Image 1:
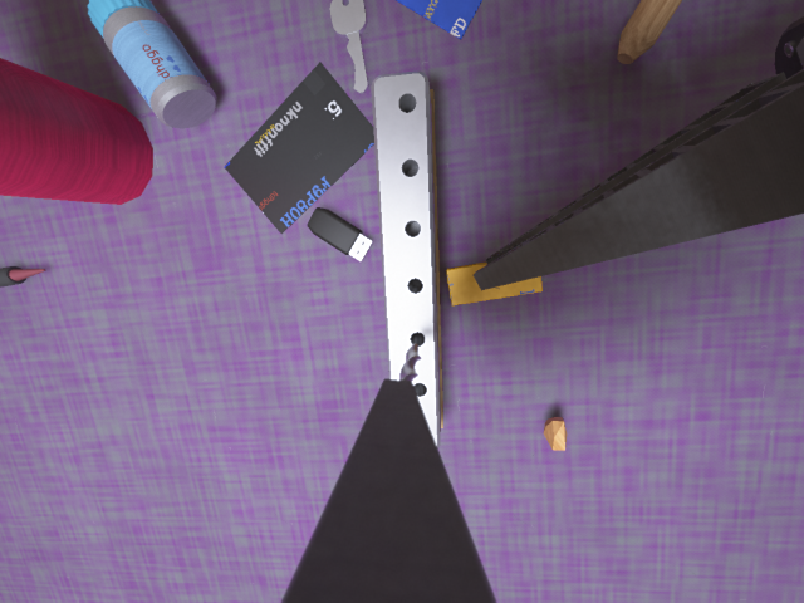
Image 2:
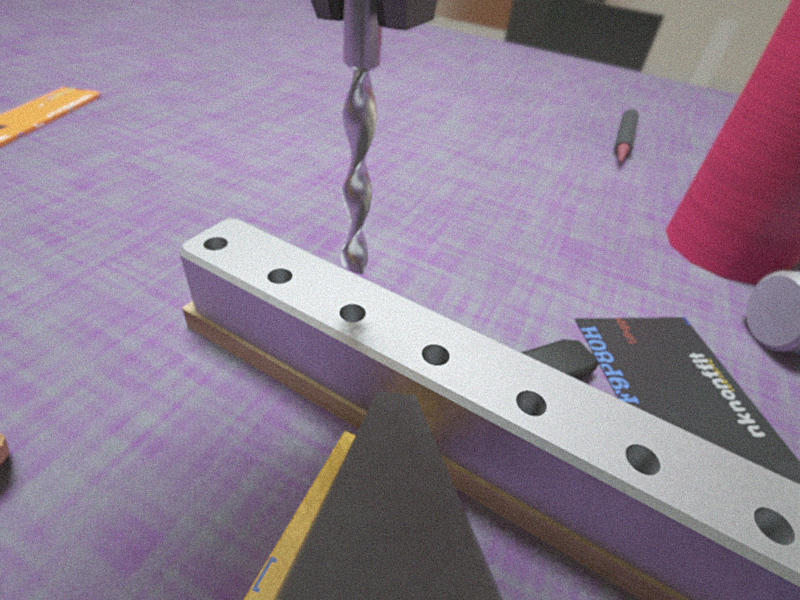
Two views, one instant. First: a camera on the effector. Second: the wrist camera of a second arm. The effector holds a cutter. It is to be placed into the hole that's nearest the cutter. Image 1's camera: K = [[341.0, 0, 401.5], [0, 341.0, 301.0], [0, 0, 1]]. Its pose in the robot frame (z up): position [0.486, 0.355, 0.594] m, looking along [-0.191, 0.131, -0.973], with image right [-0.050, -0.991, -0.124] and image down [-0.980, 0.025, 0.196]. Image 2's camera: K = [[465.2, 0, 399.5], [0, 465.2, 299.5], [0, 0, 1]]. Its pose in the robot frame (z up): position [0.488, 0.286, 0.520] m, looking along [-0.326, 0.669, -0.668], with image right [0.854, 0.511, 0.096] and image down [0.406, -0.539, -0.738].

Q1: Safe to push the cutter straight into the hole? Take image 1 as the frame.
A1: Yes. It's lined up and straight, so push it straight in.
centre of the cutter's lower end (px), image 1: [415, 350]
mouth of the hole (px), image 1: [417, 339]
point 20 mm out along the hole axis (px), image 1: [414, 352]
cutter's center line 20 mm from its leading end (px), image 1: [411, 366]
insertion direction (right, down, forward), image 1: [0.12, -0.20, 0.97]
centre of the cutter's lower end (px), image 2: [353, 267]
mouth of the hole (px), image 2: [352, 312]
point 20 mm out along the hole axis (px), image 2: [354, 260]
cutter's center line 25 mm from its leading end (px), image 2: [356, 187]
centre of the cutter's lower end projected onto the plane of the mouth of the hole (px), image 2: [352, 313]
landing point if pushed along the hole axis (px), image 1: [418, 339]
